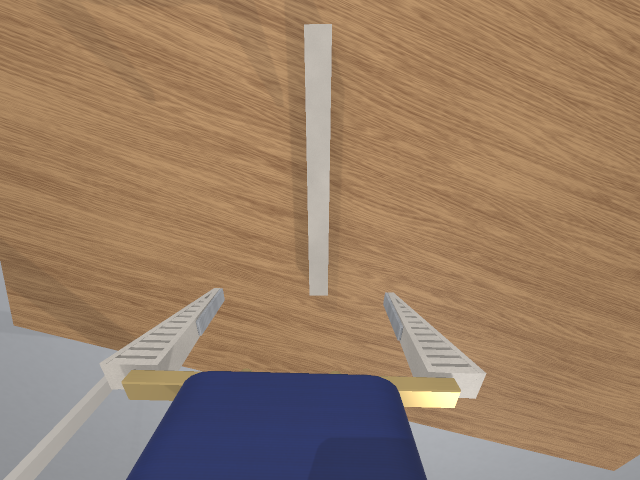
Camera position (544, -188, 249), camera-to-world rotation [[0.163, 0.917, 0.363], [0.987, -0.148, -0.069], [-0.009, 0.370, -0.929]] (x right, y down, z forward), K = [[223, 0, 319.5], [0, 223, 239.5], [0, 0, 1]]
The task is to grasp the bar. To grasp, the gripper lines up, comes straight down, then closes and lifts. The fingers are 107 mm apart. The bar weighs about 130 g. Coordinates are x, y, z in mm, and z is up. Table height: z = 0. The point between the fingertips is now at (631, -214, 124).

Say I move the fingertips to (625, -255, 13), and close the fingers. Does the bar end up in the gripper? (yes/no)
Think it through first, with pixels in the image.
Open fingertips: (228, 236) and (322, 238)
Their height above the table: 13 mm
Way in: a finger hits the bar at (322, 246).
Answer: no
